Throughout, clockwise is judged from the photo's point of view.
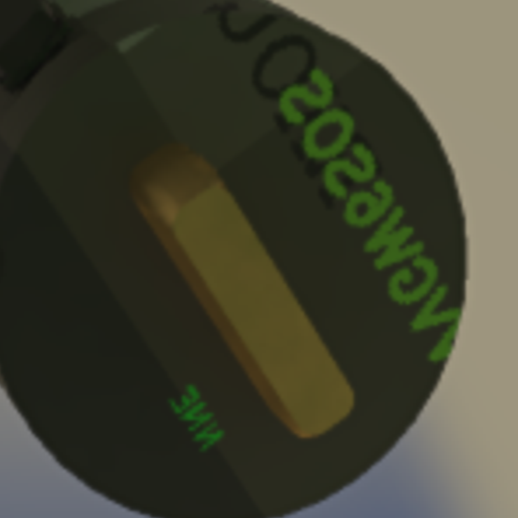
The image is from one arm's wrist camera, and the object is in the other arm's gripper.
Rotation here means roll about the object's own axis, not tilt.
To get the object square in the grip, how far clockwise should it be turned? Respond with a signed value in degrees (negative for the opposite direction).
-7
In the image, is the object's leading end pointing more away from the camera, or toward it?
Toward
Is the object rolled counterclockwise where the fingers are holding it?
No
